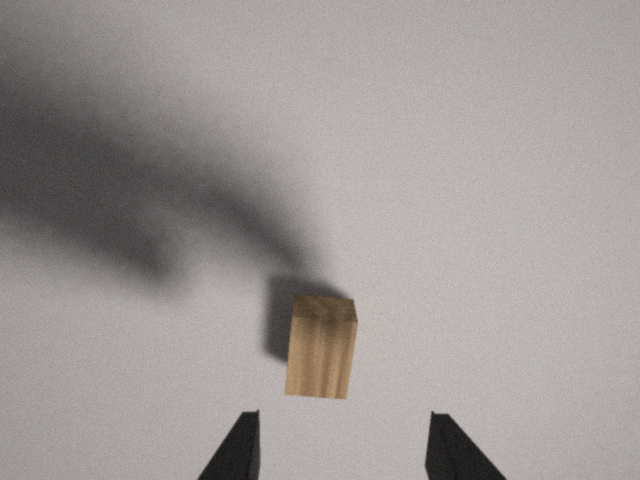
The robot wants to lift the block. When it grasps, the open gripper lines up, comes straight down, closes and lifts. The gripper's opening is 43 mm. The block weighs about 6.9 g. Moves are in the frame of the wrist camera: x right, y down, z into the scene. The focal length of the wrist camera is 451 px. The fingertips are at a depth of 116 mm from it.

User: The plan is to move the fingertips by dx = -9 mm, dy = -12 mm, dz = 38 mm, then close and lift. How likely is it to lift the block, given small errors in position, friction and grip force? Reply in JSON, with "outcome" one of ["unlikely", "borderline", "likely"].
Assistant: {"outcome": "borderline"}
